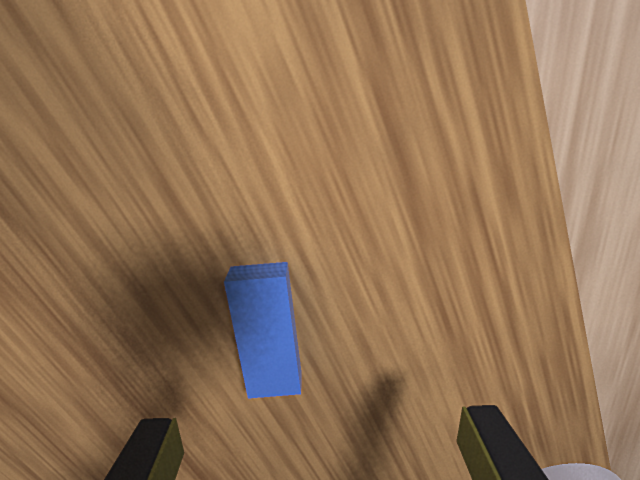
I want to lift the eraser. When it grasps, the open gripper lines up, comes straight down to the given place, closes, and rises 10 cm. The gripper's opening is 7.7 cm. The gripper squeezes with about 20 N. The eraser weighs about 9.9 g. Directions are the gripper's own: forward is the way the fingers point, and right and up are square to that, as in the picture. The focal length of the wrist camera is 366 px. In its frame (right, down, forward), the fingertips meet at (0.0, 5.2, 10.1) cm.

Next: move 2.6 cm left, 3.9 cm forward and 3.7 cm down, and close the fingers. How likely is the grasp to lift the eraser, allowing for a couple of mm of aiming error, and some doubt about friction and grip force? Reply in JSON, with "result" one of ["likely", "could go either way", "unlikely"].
{"result": "unlikely"}

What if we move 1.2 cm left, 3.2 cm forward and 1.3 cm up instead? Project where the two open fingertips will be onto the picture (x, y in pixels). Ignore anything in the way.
(168, 325) and (393, 317)

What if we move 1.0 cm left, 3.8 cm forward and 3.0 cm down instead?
(199, 405) and (389, 398)

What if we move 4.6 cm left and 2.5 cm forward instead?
(66, 375) and (296, 366)

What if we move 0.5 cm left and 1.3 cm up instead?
(151, 401) and (444, 389)

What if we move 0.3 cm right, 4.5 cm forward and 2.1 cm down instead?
(232, 376) and (418, 368)
